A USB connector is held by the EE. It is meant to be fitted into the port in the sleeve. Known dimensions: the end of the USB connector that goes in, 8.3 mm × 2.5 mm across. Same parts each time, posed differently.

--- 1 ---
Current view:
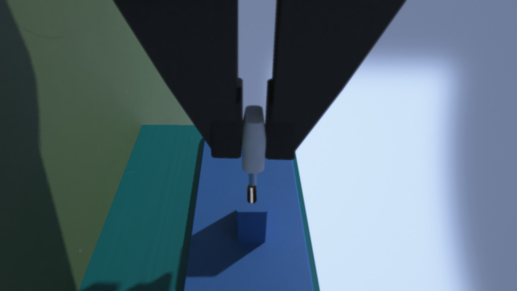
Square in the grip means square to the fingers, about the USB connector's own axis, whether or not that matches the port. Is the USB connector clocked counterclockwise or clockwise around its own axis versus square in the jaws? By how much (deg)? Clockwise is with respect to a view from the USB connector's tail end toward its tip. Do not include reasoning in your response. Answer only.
2° counterclockwise

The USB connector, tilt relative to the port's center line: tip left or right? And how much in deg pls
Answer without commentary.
0°

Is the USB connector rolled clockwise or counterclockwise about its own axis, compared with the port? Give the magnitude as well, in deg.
0°

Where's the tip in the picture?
(252, 177)

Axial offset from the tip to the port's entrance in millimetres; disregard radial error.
7.7 mm

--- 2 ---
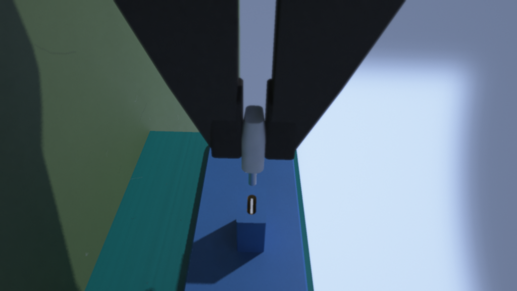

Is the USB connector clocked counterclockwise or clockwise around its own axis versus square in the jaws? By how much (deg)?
0°

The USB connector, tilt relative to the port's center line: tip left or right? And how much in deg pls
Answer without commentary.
0°

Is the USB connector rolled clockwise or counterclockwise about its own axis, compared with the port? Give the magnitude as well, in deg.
0°

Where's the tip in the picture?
(252, 177)

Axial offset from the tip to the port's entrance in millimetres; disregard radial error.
13.4 mm

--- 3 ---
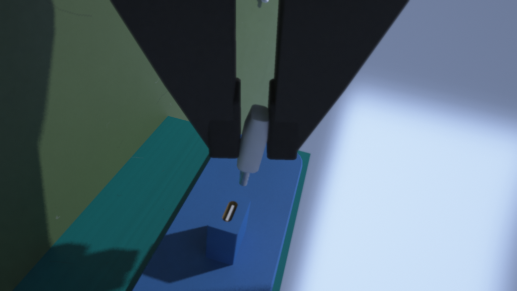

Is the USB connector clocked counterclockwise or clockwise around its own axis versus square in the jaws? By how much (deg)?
0°

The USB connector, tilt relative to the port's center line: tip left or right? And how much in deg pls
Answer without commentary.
5° left

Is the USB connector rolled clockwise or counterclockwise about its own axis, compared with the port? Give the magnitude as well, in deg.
15° counterclockwise

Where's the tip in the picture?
(243, 177)

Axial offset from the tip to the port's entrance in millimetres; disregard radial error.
9.5 mm

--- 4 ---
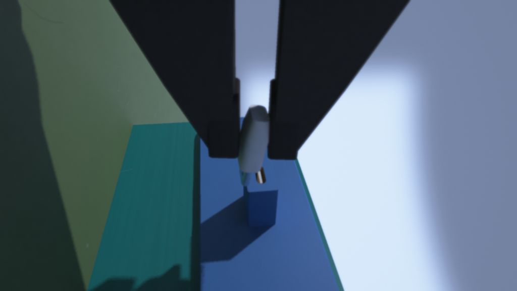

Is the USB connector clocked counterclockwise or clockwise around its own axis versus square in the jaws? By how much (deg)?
9° counterclockwise

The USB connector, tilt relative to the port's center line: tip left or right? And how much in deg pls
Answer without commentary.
10° left

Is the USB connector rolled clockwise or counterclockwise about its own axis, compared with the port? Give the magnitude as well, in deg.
1° counterclockwise

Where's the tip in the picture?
(243, 177)

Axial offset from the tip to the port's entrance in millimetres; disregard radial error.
3.1 mm

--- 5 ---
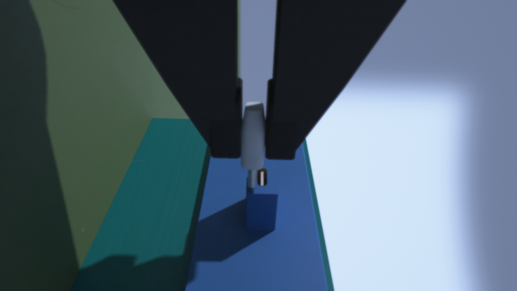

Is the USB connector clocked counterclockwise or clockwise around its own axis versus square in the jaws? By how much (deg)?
4° clockwise

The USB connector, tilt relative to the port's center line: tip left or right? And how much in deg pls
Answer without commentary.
1° right

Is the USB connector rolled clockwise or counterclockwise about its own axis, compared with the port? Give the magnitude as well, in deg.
4° clockwise

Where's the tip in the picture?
(252, 181)

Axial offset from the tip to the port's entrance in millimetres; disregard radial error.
1.0 mm

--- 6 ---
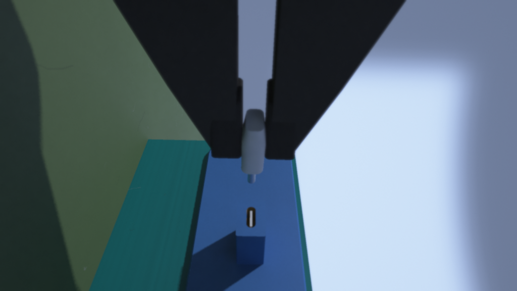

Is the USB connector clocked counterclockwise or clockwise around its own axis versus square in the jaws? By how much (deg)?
0°

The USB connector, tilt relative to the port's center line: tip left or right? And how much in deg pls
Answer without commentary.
1° left

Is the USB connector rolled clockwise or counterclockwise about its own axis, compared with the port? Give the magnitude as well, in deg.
0°

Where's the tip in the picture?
(251, 173)

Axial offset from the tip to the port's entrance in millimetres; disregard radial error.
16.0 mm

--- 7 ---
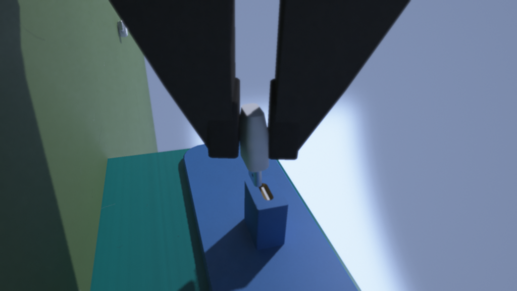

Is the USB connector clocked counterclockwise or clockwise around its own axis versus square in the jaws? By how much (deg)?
18° counterclockwise

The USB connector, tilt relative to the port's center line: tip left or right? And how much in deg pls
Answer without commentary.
3° right

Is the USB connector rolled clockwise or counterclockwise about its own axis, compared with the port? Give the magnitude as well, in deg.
1° counterclockwise

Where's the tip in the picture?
(255, 179)

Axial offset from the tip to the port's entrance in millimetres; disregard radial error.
3.5 mm

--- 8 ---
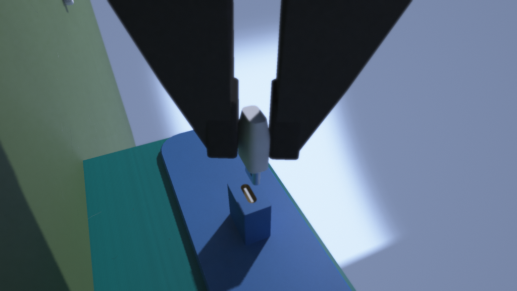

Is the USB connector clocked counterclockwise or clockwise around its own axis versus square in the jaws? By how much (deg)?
24° counterclockwise

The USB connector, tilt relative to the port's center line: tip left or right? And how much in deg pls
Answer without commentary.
2° left

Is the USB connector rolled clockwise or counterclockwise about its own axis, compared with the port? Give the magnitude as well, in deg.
1° clockwise

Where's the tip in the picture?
(252, 177)

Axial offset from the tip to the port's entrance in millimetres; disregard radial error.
7.3 mm
